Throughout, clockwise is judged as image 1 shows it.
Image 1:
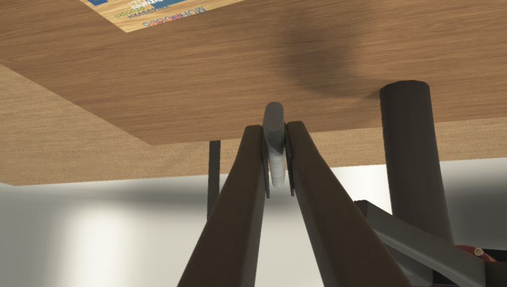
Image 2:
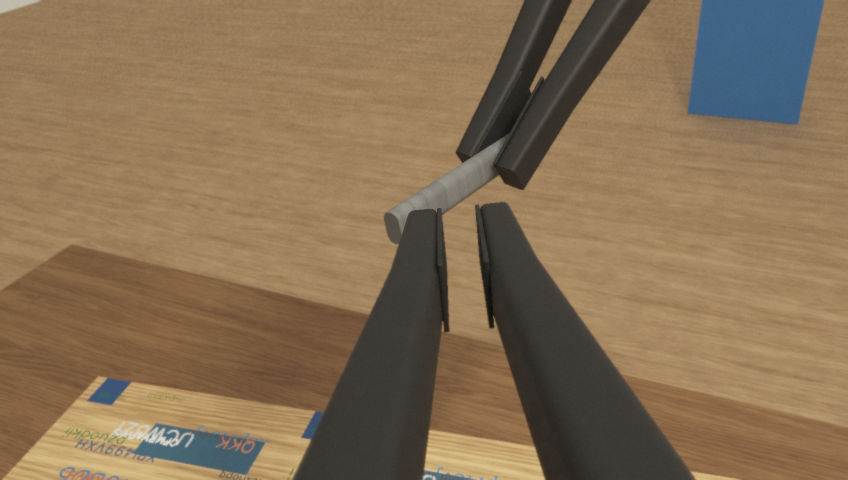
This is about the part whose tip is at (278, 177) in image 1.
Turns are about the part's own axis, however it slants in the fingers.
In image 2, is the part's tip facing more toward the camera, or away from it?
toward
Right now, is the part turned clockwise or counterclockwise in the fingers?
clockwise
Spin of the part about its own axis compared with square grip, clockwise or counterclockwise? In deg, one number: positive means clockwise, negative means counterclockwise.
+14.4
